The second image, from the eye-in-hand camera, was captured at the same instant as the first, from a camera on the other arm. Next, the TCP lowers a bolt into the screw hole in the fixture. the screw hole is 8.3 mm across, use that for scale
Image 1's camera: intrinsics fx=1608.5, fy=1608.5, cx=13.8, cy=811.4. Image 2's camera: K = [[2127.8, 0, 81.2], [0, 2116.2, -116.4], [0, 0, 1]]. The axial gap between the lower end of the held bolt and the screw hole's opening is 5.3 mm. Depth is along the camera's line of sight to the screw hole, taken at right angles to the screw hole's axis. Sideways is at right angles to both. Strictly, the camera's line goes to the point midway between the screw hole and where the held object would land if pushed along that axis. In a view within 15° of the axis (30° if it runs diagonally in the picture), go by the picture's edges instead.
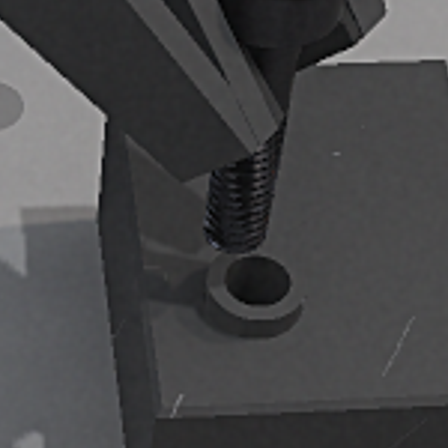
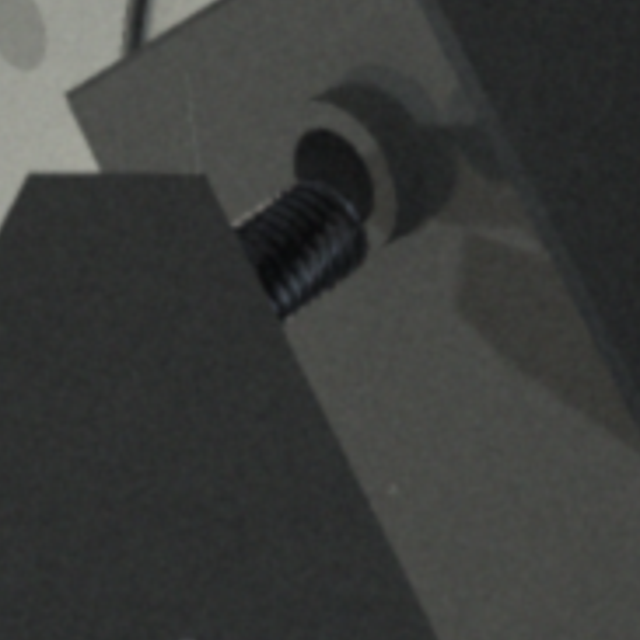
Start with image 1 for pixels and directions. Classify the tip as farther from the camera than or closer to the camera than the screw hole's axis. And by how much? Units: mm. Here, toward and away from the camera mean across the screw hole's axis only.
1.7 mm farther

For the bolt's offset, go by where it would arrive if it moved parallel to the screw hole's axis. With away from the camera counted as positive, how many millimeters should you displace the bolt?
-1.7 mm

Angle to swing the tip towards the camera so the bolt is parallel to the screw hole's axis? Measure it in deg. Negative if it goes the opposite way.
-5

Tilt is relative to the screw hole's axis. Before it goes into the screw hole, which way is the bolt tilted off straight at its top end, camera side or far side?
Far side

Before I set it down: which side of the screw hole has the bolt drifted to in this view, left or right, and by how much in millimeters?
Left, 4.0 millimeters

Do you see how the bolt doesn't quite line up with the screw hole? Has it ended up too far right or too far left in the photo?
It's ended up too far left.
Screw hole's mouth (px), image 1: (257, 281)
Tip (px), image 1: (234, 233)
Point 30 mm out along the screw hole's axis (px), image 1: (300, 81)
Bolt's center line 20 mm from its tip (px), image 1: (257, 89)
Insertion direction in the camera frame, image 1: [-0.02, 0.42, 0.91]
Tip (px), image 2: (328, 225)
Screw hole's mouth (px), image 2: (333, 179)
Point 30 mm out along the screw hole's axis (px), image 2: (34, 329)
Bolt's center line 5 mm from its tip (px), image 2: (284, 255)
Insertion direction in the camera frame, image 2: [0.75, -0.26, 0.61]
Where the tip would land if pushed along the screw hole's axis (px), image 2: (376, 200)
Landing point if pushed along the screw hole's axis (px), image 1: (228, 265)

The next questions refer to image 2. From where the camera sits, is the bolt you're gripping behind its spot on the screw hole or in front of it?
In front
